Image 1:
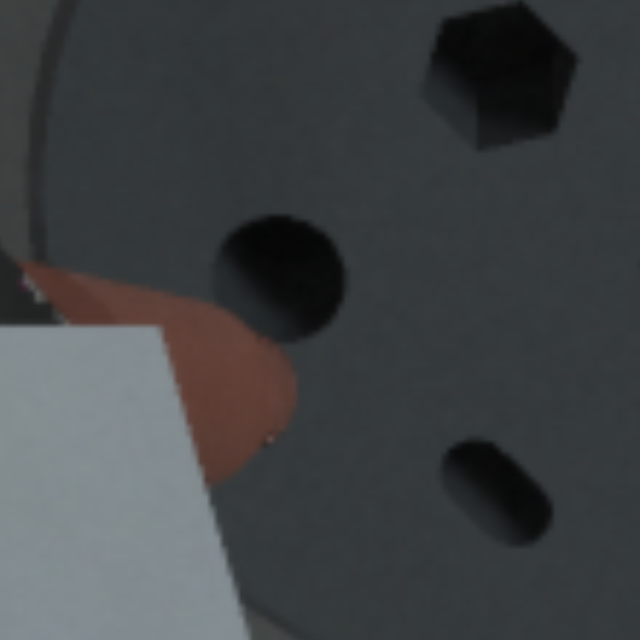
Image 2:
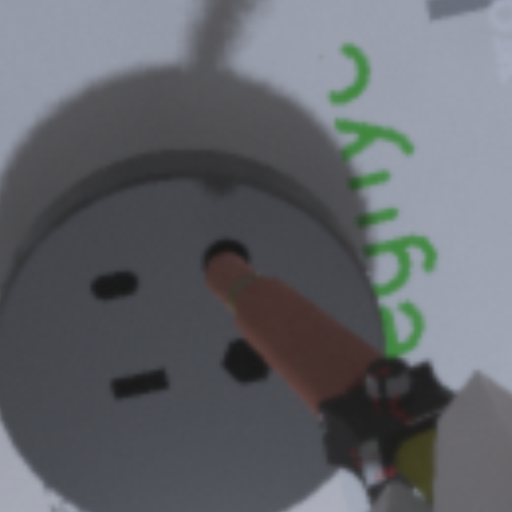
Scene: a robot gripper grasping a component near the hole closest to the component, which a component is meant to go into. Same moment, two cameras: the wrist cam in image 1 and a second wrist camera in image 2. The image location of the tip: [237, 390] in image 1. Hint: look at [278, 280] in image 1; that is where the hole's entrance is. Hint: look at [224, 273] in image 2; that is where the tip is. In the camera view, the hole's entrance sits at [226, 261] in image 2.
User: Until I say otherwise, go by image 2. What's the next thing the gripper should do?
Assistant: Tilt the component's tail end 19° to the left and 7° toward the viewer, pivoting on its tip. Move the component 0.5 mm to the right and 2.2 mm away from the viewer. Then slide it straight in.
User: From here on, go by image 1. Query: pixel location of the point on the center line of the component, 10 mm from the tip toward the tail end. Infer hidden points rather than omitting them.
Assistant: [195, 393]
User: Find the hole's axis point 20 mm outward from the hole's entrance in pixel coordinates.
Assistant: [253, 412]
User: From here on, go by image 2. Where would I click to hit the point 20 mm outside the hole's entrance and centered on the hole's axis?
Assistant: [233, 306]
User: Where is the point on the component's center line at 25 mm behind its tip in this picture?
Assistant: [301, 342]
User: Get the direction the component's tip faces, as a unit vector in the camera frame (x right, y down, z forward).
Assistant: [-0.50, -0.35, 0.80]
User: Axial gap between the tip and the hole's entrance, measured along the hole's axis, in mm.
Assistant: 12.0 mm
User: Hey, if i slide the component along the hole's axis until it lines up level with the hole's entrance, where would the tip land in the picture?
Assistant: [220, 248]
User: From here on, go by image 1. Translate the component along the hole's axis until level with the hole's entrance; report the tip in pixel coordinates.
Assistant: [252, 312]
